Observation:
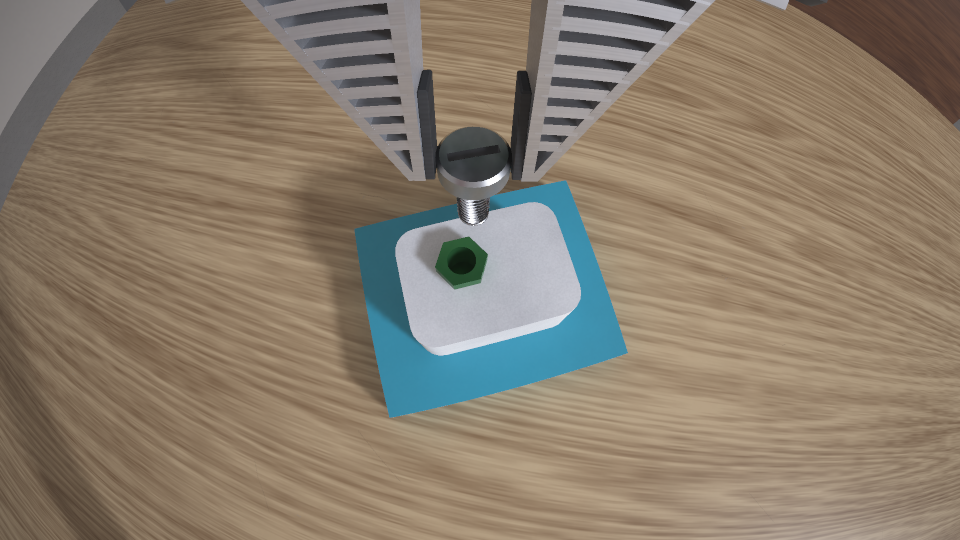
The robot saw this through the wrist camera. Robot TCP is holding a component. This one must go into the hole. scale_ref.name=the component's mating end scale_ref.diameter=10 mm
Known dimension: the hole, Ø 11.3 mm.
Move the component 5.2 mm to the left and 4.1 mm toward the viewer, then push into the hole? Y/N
Yes. It's already straight, so go ahead.
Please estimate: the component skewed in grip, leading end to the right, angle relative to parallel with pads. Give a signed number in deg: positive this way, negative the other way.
0
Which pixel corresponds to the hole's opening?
[461, 260]
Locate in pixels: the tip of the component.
[473, 212]
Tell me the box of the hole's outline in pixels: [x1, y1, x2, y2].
[446, 246, 476, 274]
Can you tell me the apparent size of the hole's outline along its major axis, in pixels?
29
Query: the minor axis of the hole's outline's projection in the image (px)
27
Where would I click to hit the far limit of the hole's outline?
[460, 246]
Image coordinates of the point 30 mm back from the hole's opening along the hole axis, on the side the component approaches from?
[457, 227]
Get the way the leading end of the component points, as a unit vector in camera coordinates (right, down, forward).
[-0.03, 0.34, 0.94]
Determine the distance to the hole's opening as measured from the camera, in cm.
15.3 cm
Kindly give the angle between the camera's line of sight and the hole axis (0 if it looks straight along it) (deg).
20
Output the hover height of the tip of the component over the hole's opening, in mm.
31.9
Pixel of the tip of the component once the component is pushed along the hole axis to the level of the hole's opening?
[474, 249]
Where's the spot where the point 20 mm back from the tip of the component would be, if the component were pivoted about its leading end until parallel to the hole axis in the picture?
[472, 179]
